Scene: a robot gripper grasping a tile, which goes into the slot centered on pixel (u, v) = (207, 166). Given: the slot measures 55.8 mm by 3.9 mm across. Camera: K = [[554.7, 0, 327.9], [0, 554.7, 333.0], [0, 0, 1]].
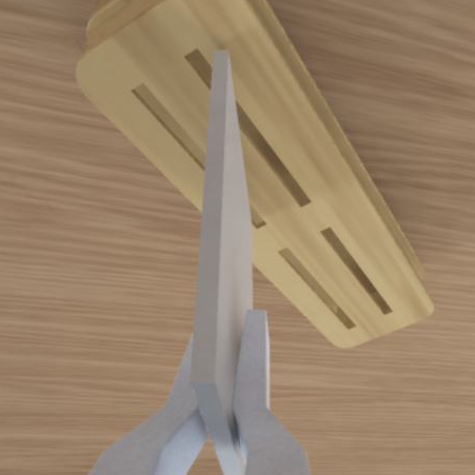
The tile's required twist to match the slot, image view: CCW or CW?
CCW

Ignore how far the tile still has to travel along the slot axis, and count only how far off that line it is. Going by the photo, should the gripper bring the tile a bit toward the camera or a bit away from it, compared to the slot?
A bit away from the camera, 6.7 mm.

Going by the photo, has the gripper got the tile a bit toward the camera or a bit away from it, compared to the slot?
A bit toward the camera, 6.7 mm.

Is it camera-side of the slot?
Yes.

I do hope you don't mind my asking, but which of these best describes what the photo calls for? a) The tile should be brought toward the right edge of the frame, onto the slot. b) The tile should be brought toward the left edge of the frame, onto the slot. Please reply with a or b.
b

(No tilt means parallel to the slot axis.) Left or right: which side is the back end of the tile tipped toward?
Left

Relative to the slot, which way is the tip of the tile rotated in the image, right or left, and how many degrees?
Right, 2 degrees
